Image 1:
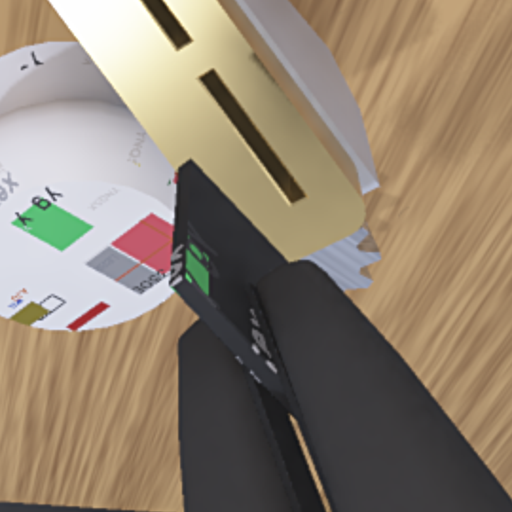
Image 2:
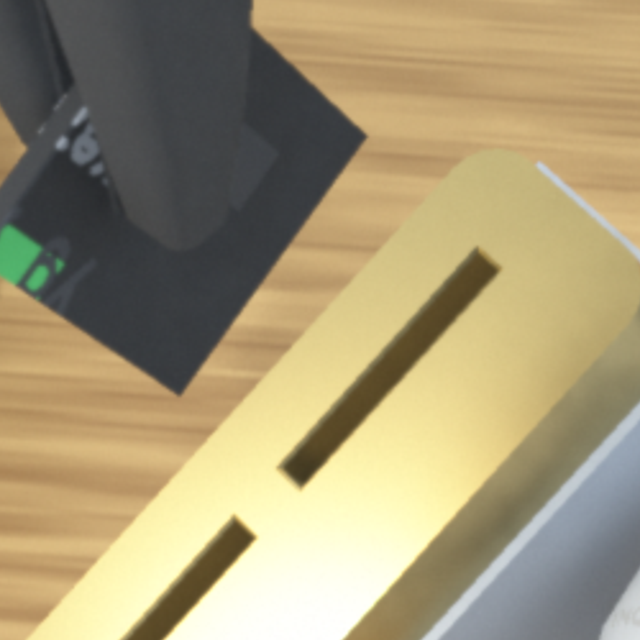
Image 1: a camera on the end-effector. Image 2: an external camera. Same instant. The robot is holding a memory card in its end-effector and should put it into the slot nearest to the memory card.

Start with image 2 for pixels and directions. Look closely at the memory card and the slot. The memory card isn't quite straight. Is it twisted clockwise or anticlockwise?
anticlockwise
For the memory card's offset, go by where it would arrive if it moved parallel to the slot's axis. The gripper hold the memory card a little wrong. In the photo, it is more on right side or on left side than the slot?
Right side
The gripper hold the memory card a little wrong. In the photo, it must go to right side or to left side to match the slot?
Left side
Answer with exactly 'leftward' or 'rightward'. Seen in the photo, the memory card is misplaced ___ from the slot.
rightward
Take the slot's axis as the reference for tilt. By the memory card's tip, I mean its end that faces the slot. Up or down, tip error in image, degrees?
Down 3°
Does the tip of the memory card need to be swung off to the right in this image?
No.
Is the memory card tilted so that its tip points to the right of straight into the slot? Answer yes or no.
yes
